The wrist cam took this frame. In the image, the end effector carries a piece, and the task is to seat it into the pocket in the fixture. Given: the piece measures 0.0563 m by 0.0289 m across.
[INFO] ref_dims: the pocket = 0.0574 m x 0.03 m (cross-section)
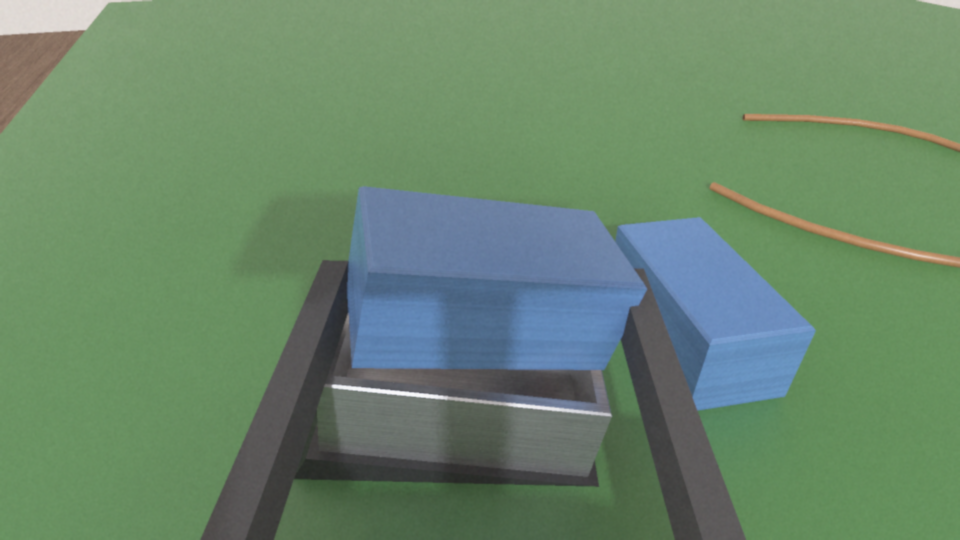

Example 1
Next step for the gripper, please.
Tilt the piece's tail end 7 deg to the left, pivoting on its leading end. Twist it 14 deg clockwise, as seen from its tail end. Then push it straight in.

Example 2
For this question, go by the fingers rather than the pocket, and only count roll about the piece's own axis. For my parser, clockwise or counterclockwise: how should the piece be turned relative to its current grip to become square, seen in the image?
clockwise

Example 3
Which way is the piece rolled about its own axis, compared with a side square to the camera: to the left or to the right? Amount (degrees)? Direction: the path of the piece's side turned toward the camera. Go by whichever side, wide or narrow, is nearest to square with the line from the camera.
24 deg right

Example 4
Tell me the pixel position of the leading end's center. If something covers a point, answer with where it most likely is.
(472, 325)

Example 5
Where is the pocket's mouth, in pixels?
(469, 342)

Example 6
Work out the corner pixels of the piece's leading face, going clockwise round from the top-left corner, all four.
(350, 281), (559, 293), (597, 369), (355, 367)

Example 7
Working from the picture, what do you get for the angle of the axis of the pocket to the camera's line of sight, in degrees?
48

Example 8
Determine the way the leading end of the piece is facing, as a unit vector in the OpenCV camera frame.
[-0.24, 0.79, 0.57]

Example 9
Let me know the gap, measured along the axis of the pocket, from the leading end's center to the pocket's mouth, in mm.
5.4

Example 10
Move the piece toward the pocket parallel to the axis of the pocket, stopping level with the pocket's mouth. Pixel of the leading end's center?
(469, 342)
